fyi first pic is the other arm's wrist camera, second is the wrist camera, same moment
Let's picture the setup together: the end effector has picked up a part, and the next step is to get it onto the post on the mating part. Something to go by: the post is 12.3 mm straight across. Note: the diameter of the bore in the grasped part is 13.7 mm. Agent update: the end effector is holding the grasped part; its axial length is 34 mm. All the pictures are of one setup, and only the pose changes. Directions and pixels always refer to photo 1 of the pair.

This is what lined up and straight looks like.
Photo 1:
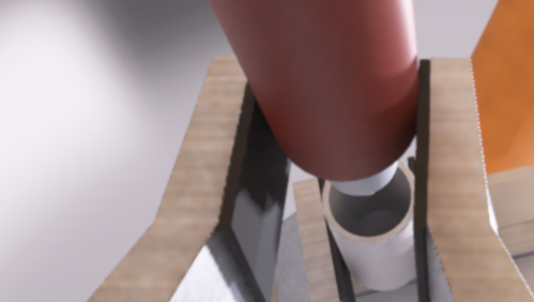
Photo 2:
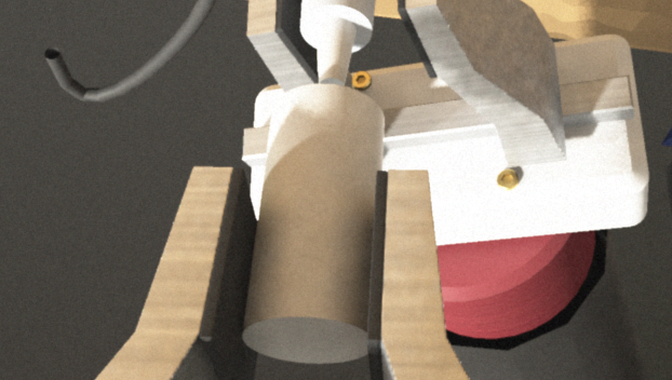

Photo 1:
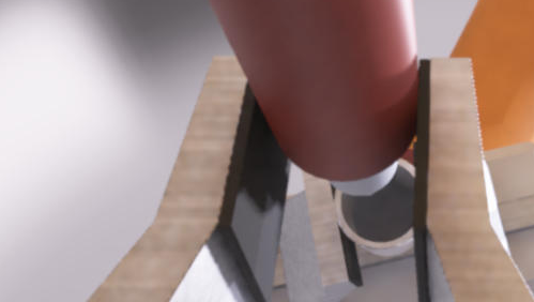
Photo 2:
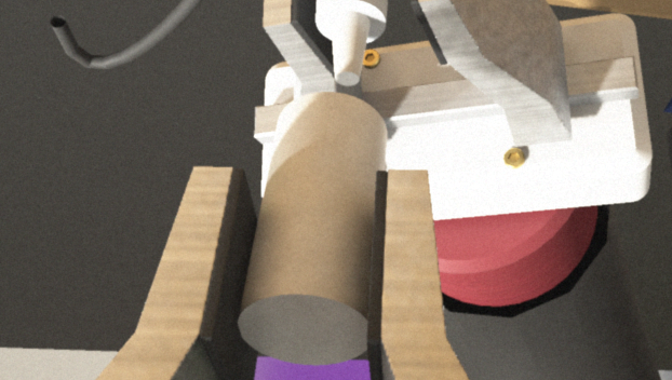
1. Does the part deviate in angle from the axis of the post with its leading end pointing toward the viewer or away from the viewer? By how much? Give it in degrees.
13.1° toward

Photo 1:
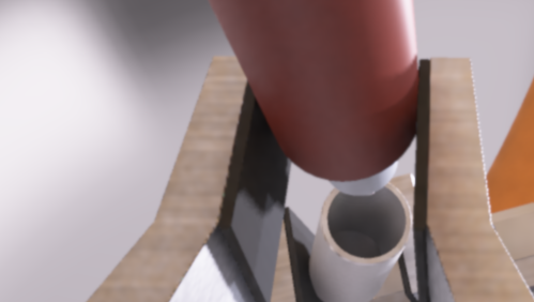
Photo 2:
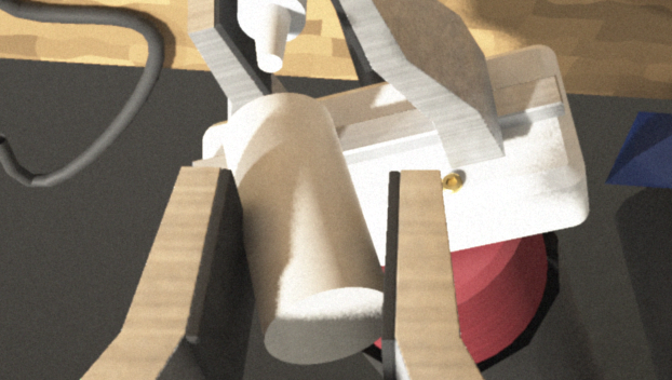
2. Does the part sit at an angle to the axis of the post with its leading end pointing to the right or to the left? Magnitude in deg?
12.1° right
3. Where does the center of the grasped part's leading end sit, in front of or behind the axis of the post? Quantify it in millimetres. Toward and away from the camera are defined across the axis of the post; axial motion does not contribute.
1.0 mm in front

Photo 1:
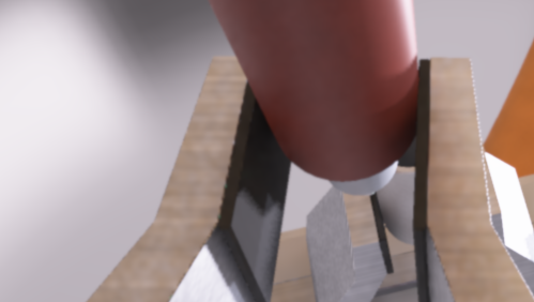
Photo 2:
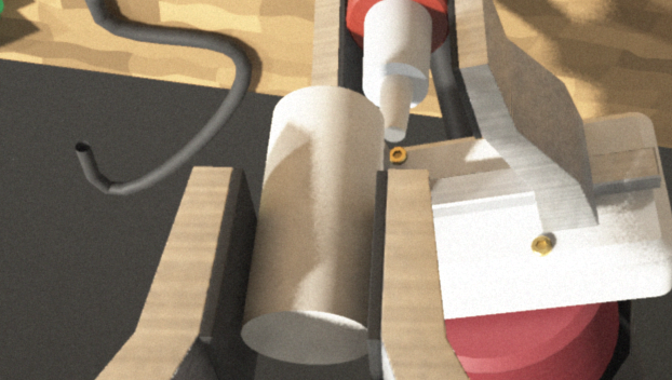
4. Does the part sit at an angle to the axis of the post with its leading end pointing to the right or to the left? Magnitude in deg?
0.2° left
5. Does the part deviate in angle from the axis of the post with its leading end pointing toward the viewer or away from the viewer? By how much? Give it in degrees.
5.3° away
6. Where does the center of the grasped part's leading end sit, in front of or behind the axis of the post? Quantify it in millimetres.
10.7 mm behind

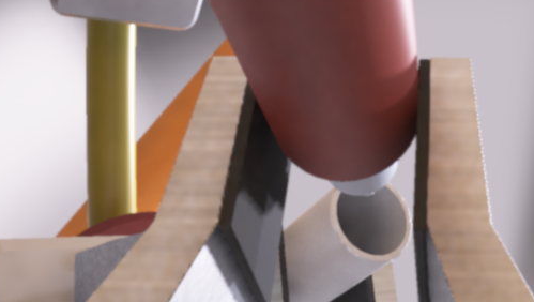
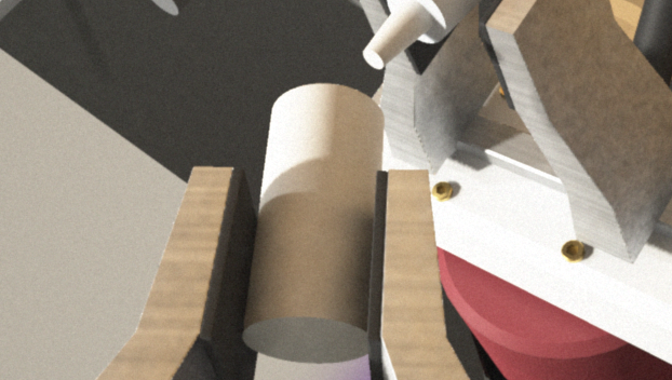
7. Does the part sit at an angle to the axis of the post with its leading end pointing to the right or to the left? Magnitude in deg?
34.9° right
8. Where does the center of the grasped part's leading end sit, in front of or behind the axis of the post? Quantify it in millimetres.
1.6 mm in front

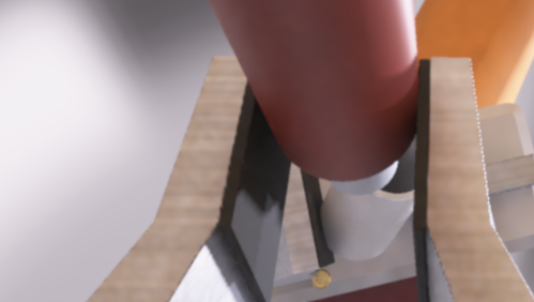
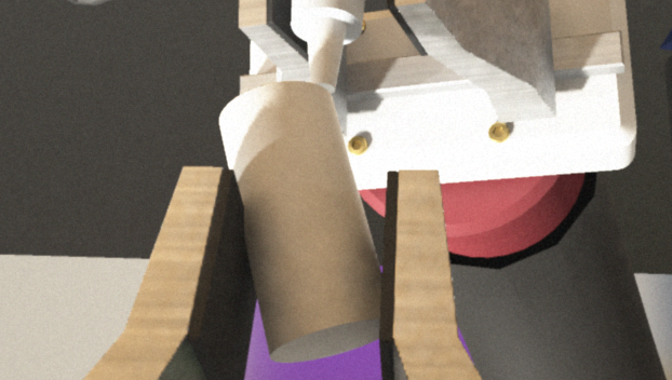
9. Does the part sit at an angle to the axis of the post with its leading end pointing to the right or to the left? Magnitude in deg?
16.9° right
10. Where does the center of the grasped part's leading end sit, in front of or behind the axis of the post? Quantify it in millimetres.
6.6 mm behind
